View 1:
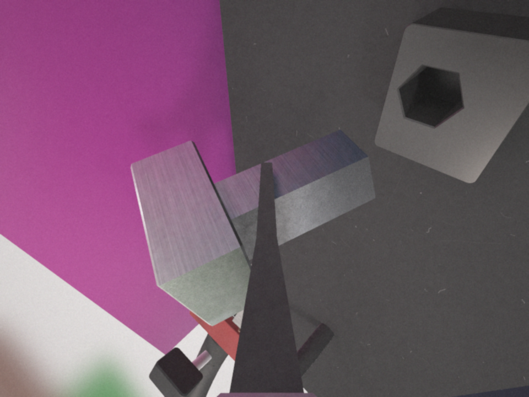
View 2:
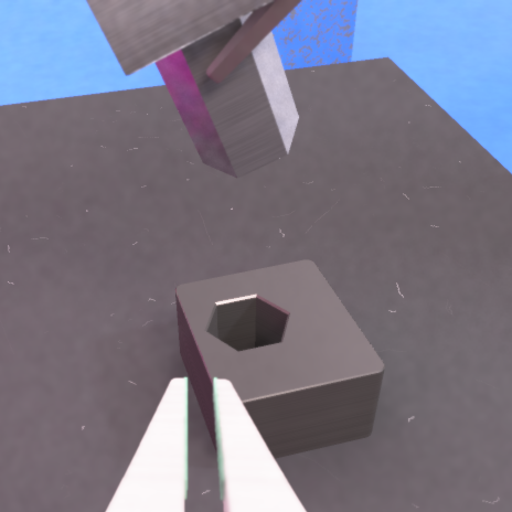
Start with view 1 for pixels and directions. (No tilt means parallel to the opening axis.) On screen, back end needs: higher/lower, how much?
Higher, 8°
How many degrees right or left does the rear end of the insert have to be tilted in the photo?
21° right.
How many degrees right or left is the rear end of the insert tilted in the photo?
21° left.
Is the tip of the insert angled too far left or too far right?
Too far right
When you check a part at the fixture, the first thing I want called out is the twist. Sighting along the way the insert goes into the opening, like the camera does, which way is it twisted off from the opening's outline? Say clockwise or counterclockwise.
clockwise
